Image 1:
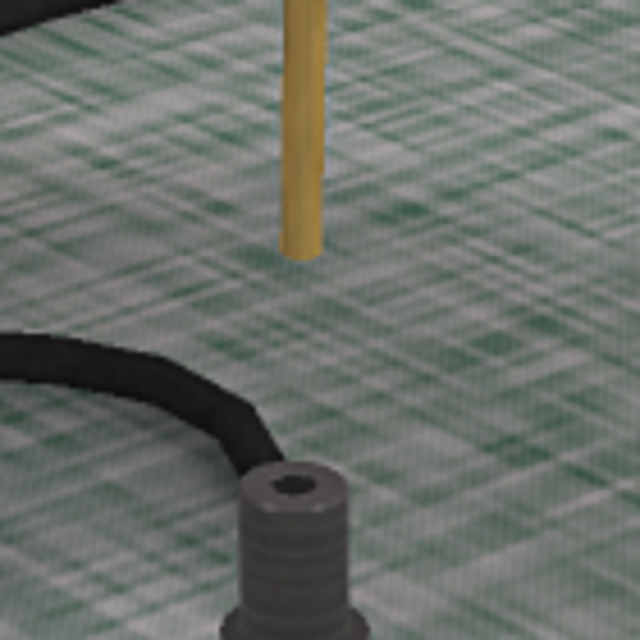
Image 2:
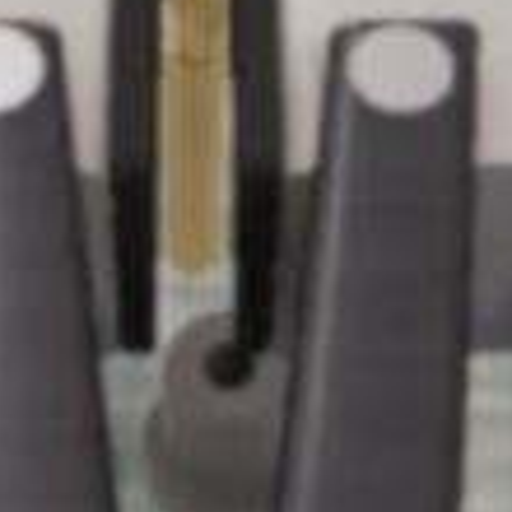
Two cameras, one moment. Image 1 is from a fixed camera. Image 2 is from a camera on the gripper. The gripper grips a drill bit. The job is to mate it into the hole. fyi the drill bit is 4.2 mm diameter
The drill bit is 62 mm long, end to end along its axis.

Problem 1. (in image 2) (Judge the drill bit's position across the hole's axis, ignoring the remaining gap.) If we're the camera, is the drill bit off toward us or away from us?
toward us
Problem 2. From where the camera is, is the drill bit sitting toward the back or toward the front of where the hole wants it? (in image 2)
front
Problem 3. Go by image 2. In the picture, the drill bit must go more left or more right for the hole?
More right
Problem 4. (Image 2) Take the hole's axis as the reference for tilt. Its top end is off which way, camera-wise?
Away from the camera.
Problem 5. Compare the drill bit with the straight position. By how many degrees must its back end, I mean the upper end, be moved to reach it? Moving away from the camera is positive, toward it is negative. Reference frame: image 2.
-2°
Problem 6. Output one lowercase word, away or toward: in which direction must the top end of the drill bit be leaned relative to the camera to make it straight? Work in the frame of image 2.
toward
